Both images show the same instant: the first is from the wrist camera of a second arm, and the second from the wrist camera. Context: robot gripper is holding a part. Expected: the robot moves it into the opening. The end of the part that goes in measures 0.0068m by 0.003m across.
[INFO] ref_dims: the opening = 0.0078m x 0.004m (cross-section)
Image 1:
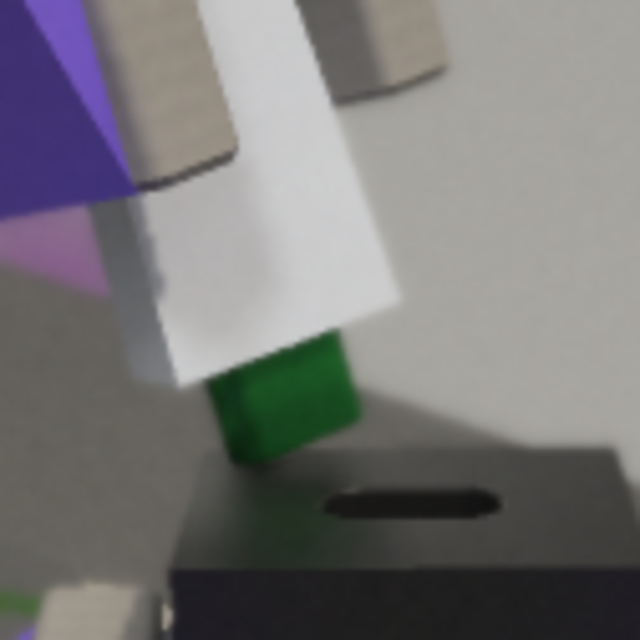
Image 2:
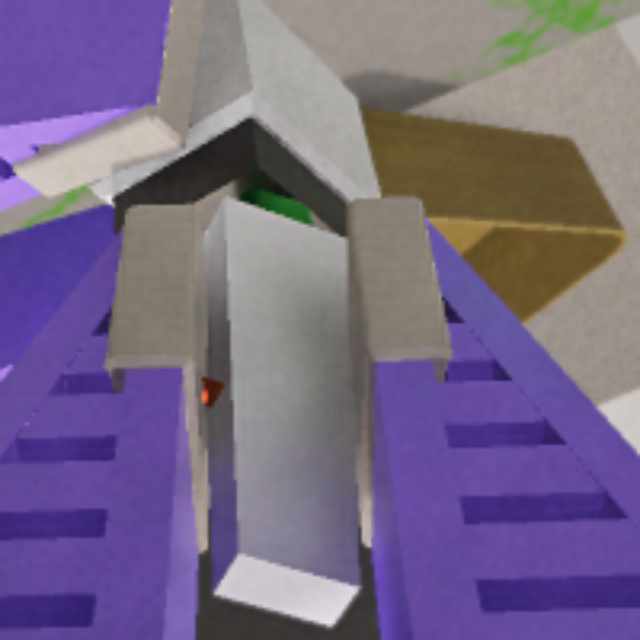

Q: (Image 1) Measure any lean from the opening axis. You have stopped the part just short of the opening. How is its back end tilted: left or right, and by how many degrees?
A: Left, 15°
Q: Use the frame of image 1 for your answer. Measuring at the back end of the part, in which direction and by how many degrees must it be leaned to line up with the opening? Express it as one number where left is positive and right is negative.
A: -15°
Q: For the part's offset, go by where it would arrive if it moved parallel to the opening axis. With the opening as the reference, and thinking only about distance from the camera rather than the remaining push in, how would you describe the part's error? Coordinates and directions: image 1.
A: Further from the camera than the target
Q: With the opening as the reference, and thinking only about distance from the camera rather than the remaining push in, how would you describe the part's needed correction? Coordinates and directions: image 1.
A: Closer to the camera
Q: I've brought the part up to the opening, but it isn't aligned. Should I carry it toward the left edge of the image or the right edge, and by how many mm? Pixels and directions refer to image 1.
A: The right edge, 5.0 mm
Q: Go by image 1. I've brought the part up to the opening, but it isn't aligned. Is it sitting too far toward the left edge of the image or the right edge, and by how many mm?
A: The left edge, 5.0 mm
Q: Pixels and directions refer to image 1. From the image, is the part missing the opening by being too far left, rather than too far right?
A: Yes
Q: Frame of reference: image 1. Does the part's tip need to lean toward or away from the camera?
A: It needs to lean away from the camera.
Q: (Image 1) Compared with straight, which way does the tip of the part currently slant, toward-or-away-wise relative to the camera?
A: Toward the camera
